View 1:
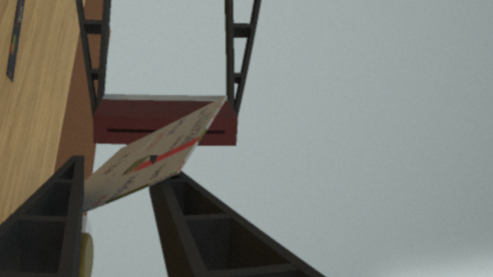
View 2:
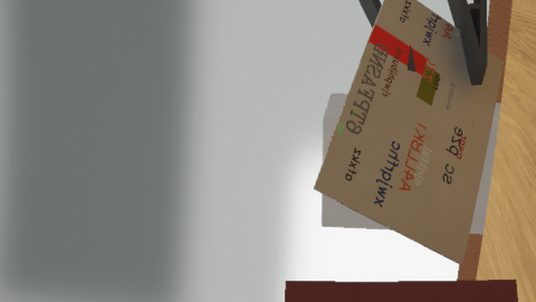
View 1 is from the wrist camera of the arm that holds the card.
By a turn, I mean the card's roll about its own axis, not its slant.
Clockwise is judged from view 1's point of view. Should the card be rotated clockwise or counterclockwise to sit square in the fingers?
Clockwise
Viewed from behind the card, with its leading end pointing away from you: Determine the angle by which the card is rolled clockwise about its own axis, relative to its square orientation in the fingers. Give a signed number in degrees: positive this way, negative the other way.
-32
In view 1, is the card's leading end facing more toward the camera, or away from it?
Away
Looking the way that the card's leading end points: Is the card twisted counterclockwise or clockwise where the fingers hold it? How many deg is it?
Counterclockwise, 32°
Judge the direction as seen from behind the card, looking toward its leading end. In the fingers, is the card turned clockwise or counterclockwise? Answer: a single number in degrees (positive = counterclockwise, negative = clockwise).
32
